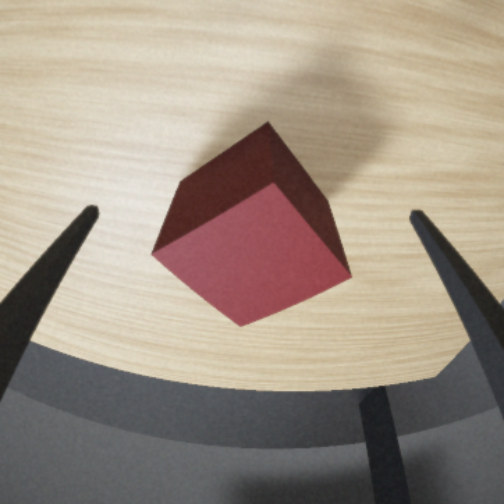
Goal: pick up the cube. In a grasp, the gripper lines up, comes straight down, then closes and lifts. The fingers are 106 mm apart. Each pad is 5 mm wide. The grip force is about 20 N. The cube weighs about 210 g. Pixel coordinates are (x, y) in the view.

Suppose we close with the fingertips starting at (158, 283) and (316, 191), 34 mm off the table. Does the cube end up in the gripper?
Yes
